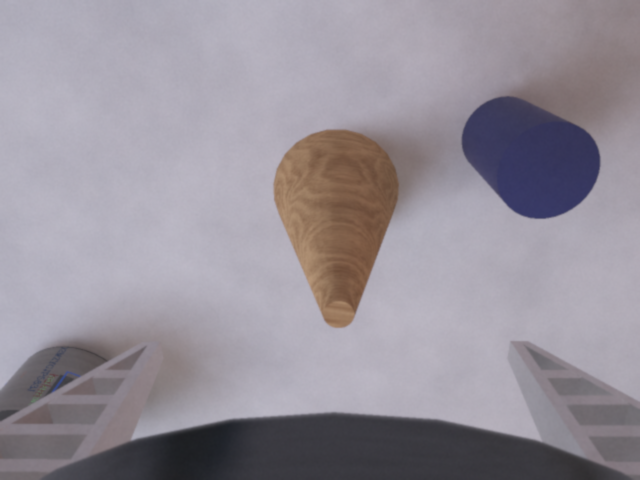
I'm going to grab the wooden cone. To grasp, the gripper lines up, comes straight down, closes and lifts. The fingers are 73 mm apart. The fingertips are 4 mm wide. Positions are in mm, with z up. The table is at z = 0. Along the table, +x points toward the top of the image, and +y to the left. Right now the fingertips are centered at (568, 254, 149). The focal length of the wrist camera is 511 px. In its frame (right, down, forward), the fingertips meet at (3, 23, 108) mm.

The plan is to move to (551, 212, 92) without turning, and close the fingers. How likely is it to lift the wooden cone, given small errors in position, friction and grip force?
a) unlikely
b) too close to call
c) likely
a

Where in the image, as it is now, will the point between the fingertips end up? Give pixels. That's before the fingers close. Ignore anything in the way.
(461, 289)

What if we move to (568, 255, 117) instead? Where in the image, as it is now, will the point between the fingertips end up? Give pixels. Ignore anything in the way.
(328, 277)

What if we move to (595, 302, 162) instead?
(46, 261)

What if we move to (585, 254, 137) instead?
(334, 250)

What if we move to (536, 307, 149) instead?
(108, 457)

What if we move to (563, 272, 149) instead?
(250, 369)

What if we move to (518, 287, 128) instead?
(216, 445)

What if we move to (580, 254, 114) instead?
(333, 231)
